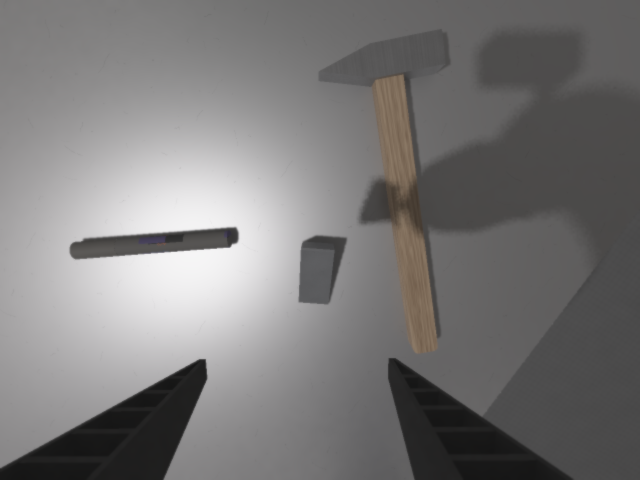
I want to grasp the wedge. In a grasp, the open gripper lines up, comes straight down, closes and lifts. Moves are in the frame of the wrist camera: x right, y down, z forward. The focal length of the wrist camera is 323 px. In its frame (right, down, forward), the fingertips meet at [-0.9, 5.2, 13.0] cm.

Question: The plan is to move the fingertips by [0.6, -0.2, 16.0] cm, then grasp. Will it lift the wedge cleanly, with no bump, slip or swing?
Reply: No.

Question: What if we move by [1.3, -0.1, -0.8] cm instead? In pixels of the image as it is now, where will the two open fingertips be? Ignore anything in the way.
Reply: [234, 375] and [428, 374]

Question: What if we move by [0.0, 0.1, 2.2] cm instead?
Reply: [222, 353] and [378, 352]

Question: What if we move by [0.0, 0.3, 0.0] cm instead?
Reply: [206, 375] and [388, 374]
